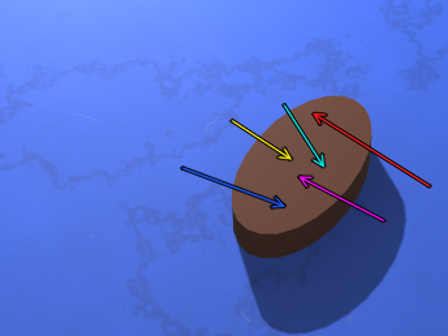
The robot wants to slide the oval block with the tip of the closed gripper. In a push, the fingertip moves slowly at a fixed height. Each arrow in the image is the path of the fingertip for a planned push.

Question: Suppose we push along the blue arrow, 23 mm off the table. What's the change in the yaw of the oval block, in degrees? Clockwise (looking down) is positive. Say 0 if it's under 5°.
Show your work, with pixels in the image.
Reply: The push goes from [182, 168] to [283, 205].
In the image, it goes mostly right.
The center of mass is at [302, 174]. Projected to the push's height, it's at [303, 167].
The push's line passes below the center of mass.
Pushing right, below the center of mass, turns it counterclockwise.
Answer: -30
